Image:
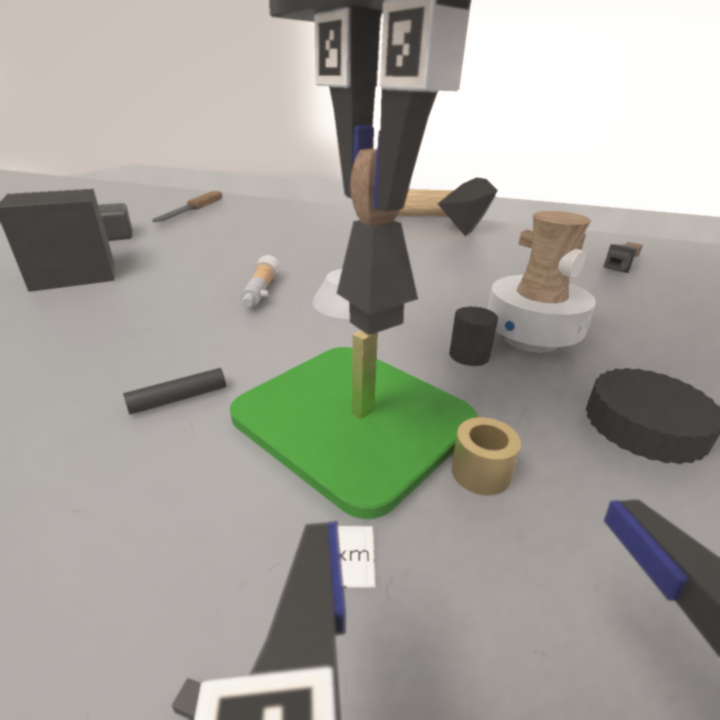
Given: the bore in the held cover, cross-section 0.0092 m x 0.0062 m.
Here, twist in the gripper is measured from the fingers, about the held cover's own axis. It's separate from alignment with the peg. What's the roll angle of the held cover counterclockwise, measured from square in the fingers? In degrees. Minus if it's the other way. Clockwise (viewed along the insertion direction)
0

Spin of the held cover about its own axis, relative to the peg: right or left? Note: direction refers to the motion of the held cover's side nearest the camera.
left

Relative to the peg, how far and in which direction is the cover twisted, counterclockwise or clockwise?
It's twisted 14° clockwise.

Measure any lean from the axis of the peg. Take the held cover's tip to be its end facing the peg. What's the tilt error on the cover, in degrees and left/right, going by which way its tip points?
2° right

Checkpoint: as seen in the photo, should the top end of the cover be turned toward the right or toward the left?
right

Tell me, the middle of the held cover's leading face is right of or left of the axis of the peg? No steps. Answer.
right

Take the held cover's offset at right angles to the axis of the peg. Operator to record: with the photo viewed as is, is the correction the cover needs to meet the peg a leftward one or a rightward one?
Leftward

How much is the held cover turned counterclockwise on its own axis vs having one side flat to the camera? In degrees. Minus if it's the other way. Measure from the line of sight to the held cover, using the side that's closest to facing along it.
+35

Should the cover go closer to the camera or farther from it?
Farther

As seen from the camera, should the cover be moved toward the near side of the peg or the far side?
far

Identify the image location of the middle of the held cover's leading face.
[376, 323]

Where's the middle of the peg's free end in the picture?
[365, 332]

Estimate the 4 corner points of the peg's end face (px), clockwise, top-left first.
[352, 334], [367, 326], [378, 331], [363, 339]

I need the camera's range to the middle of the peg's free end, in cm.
16.8 cm

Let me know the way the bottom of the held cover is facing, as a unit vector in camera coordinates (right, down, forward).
[0.01, 0.84, 0.54]

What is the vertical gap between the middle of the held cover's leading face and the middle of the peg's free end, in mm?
11 mm

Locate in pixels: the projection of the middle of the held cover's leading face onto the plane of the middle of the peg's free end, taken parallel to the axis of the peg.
[375, 350]

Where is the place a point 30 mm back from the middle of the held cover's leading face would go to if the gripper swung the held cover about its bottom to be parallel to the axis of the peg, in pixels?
[380, 235]
